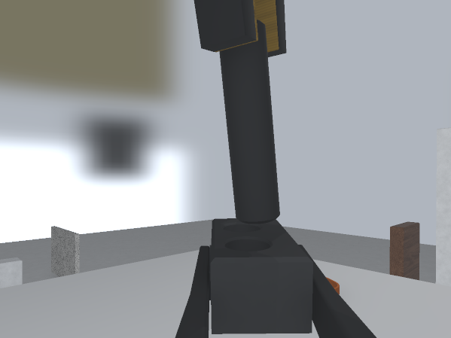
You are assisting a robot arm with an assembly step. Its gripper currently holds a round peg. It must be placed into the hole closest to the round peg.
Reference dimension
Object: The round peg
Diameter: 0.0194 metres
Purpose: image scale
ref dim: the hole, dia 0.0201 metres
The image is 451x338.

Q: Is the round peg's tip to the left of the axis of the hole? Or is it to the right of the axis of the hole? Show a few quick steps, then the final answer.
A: Leading end at (258, 218), hole at (247, 243)
Gap along the axis ≈ 11.0 mm
Pushed straight in, it lands at (257, 242)
Its miss has a component of 10.6 px to the right
Scale that way ≈ 2.26 px/mm
Offset = 10.6 / 2.26 = 4.7 mm
Answer: Right

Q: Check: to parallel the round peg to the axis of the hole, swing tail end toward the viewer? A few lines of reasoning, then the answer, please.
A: If it were straight, the round peg would be seen about 77° from end-on
It's seen about 74° from end-on
Its tail end leans 77 - 74 = 3° toward the viewer, so its leading end points away from the viewer
Answer: No

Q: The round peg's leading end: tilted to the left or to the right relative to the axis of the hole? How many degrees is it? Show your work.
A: Leading end at (258, 218)
50 mm back along its center line: (247, 103)
If it were straight, that would be at (258, 103)
The difference has a component of 10.2 px to the left
At about 2.38 px/mm, that's 10.2 / 2.38 = 4.3 mm
Its tail end leans asin(4.3 / 50) = 5° that way, so its leading end points to the right
Answer: 5° right
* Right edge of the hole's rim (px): (270, 243)
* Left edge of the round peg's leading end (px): (239, 219)
